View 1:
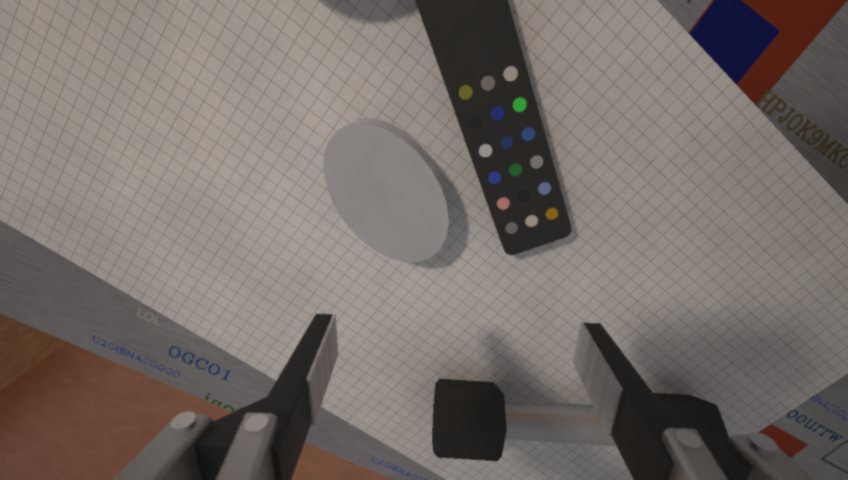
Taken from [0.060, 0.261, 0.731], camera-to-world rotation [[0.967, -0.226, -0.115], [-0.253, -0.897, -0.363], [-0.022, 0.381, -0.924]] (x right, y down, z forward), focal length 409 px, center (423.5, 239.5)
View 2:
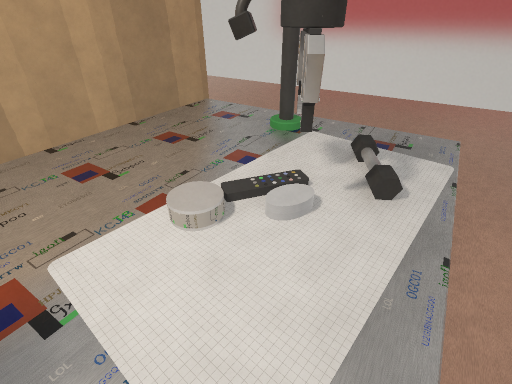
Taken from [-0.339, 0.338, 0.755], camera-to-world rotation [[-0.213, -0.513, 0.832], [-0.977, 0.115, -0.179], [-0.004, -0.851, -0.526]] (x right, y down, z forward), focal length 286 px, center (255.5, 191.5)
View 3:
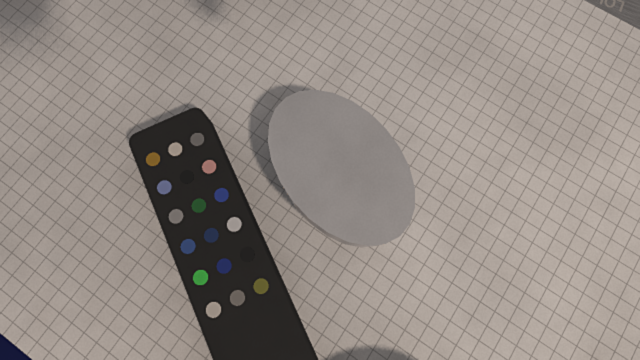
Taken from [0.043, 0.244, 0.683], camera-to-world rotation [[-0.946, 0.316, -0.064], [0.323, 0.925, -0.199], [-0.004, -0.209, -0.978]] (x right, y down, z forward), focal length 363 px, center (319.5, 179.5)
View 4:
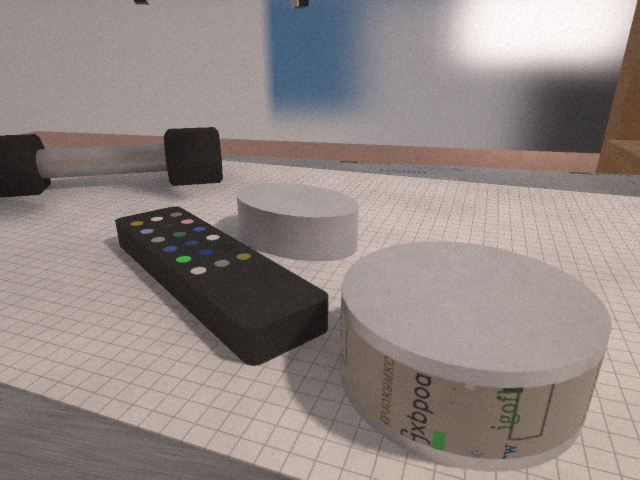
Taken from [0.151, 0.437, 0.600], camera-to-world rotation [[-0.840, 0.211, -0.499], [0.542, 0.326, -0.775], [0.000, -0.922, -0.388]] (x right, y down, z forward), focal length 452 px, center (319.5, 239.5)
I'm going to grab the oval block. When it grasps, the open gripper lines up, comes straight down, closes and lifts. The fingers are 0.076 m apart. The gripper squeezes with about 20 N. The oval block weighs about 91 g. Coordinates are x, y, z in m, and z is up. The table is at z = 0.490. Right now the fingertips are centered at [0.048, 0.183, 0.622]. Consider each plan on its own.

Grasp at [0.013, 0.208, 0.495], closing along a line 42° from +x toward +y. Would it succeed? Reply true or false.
true

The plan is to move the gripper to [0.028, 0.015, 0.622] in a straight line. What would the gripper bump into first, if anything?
Nothing

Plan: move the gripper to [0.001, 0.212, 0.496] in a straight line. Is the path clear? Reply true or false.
false

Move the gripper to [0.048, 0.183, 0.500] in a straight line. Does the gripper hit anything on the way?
Yes.

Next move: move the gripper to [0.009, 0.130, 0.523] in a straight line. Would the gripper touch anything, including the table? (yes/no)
no
